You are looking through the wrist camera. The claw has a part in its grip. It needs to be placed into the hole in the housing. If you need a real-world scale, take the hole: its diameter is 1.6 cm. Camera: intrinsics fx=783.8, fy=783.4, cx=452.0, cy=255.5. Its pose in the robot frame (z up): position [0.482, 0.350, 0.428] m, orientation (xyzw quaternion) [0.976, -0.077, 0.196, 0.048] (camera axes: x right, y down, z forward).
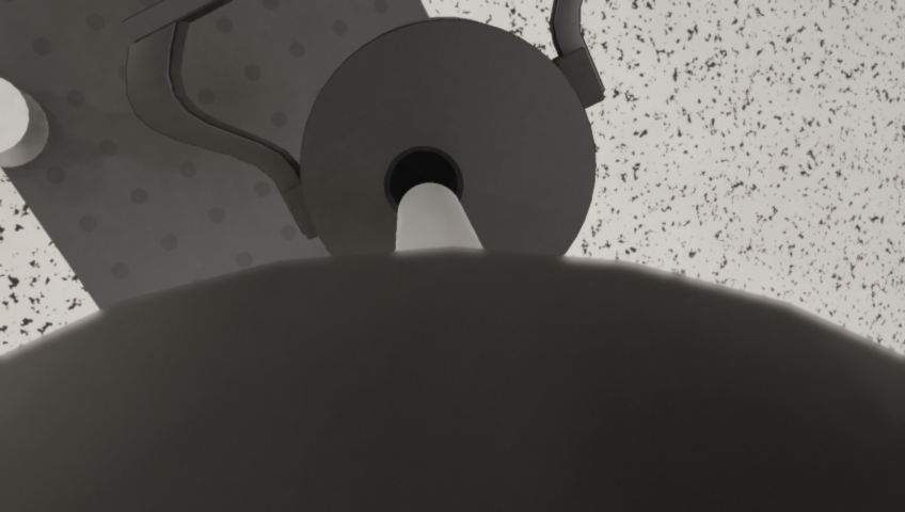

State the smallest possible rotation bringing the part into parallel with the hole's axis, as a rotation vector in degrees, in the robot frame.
[5, -3, 2]

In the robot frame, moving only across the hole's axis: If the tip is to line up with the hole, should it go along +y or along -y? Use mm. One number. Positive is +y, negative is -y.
6.4

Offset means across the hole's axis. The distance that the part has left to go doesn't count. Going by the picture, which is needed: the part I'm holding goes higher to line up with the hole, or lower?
higher

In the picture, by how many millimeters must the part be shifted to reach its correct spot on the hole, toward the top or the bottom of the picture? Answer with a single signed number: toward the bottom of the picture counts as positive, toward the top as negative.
-6.4 mm

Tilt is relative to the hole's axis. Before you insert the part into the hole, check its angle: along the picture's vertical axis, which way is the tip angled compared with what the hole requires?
Down

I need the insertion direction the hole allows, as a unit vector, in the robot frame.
[0.39, 0.18, -0.90]

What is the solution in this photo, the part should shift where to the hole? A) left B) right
A

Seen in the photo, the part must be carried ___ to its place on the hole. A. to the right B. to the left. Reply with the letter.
B

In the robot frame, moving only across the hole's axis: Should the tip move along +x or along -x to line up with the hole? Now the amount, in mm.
-x, 1.0 mm

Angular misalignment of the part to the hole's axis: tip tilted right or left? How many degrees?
left, 2°

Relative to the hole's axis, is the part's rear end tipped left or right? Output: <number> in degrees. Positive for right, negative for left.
2

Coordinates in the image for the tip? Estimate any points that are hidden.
(429, 214)

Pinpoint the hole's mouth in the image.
(423, 185)

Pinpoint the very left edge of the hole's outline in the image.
(389, 185)

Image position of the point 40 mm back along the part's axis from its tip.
(436, 246)

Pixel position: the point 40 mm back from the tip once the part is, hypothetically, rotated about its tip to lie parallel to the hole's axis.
(428, 268)

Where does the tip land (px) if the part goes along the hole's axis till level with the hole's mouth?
(429, 211)
